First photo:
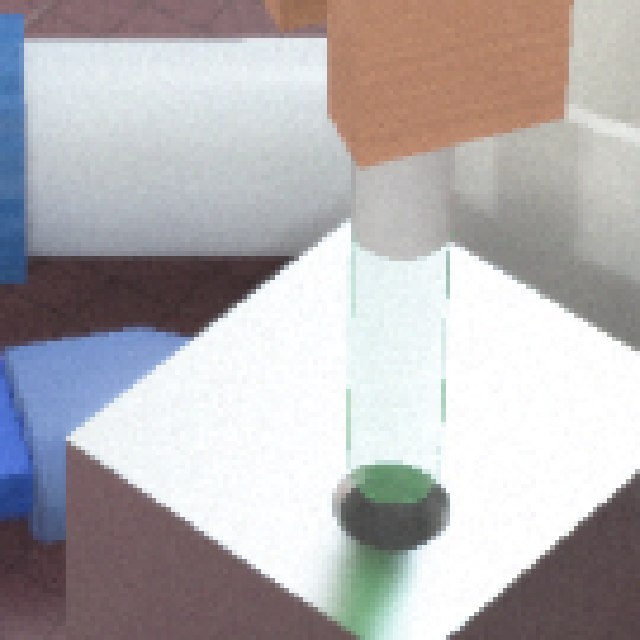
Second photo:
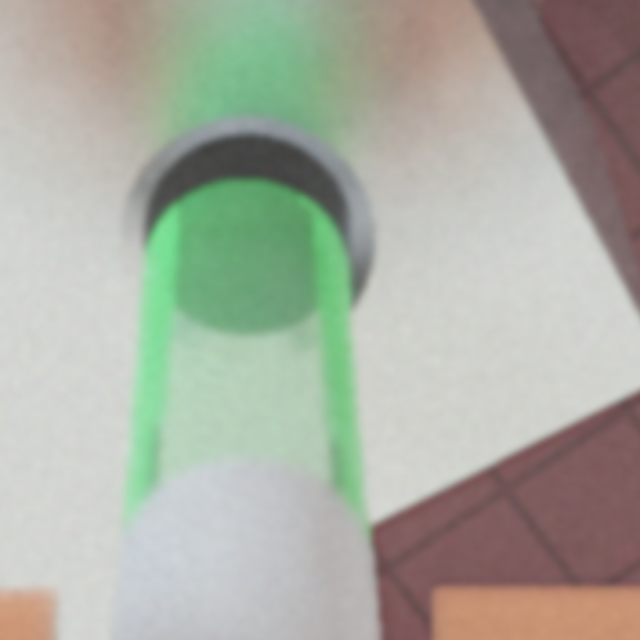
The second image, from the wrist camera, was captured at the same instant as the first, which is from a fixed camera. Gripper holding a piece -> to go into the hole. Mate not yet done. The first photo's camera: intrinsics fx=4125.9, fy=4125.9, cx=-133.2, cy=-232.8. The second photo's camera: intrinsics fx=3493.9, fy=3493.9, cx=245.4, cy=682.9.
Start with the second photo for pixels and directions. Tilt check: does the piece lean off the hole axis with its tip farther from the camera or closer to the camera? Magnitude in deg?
2° closer

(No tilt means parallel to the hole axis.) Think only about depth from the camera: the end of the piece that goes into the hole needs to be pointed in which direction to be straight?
Away from the camera

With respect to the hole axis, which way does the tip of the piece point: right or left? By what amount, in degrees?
1° left
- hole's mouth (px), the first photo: (391, 506)
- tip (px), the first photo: (394, 471)
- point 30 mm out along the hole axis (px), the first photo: (406, 296)
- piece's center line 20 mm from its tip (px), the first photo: (397, 334)
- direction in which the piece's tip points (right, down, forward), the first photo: [0.06, 0.79, 0.61]
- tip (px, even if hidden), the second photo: (245, 272)
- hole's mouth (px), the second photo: (247, 242)
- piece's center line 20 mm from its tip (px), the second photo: (245, 429)
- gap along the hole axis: 5.1 mm
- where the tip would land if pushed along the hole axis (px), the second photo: (246, 241)
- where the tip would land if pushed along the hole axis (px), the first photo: (391, 505)

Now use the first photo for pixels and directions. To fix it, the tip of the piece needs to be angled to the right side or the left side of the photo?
It needs to be angled to the left side.

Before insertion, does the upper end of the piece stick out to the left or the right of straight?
left
